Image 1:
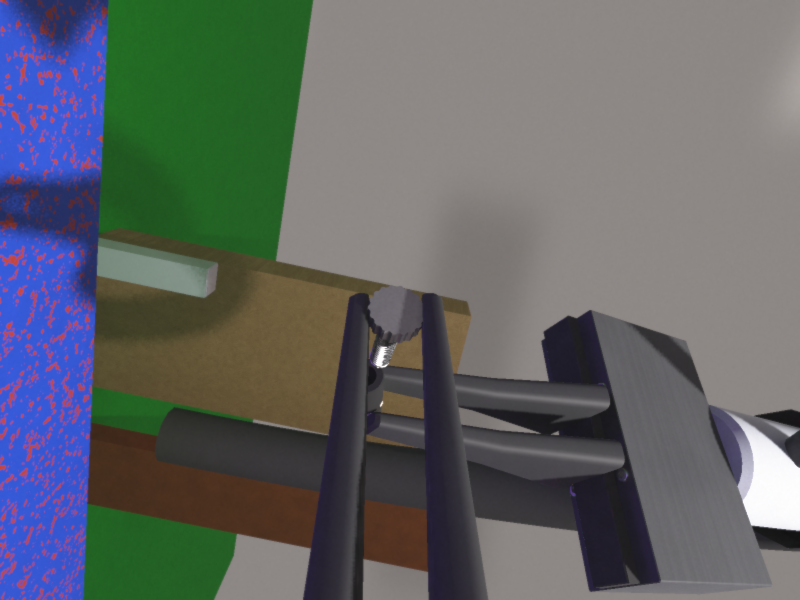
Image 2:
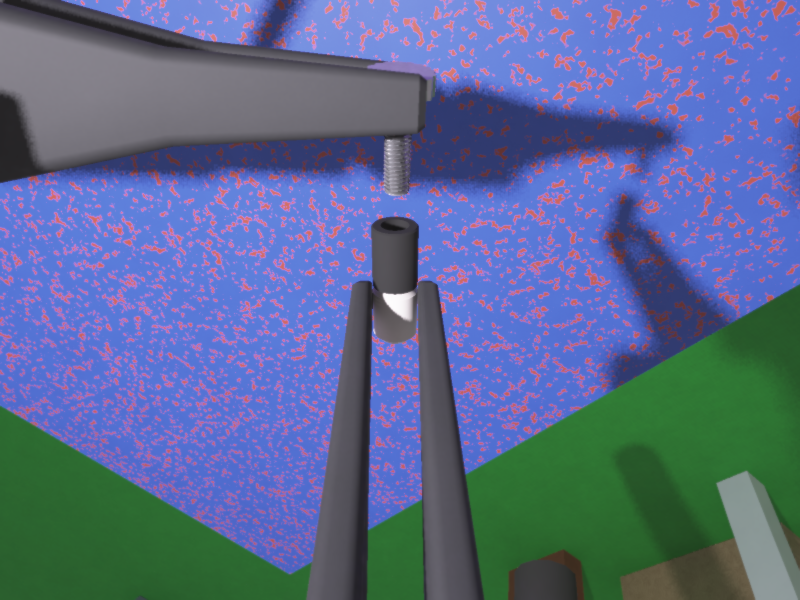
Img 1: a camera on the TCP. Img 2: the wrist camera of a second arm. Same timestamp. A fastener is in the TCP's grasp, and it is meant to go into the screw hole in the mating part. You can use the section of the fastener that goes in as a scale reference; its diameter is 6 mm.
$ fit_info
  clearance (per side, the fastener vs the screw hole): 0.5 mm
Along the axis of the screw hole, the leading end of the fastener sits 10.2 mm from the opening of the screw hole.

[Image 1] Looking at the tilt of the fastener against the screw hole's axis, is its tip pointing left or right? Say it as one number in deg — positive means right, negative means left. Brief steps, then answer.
Tip at (379, 358)
20 mm back along its center line: (392, 321)
If it were straight, that would be at (381, 322)
The difference has a component of 11.6 px right
At about 3.97 px/mm, that's 11.6 / 3.97 = 2.9 mm
Its back end leans asin(2.9 / 20) = 8° that way, so its tip points left
Answer: -8
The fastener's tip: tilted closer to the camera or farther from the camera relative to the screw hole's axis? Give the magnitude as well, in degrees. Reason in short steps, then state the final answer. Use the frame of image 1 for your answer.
Tip at (379, 358)
20 mm back along its center line: (392, 321)
If it were straight, that would be at (381, 322)
The difference has a component of 1.9 px farther from the camera
At about 3.43 px/mm, that's 1.9 / 3.43 = 0.6 mm
Its back end leans asin(0.6 / 20) = 2° that way, so its tip points closer to the camera
Answer: 2° closer
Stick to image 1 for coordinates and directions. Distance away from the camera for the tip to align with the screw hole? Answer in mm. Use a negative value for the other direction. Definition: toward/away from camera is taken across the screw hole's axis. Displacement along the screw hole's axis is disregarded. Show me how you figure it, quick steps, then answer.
Image 1: tip at (379, 358), screw hole at (364, 375)
Image 2: tip at (396, 190), screw hole at (394, 225)
Let g be the gap along the axis, d the offset away from image 1's camera, and s the offset to the right in image 1
s ≈ 4.1 mm
In image 1 it looks 4.6 mm out along the axis: 0.42 g + 0.91 d - 0.03 s = 4.6
In image 2 it looks 7.7 mm out along the axis: 0.92 g - 0.01 d - 0.39 s = 7.7
Solving: g = 10.1 mm, d = 0.5 mm
Answer: -0.5
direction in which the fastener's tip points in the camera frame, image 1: [-0.20, 0.56, 0.81]
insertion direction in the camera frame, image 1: [-0.06, 0.54, 0.84]
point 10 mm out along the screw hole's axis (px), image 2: (394, 185)
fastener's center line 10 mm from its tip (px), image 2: (397, 148)
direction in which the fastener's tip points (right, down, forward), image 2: [-0.03, 0.77, 0.63]
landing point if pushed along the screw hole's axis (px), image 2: (396, 231)
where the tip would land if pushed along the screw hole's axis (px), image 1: (378, 374)
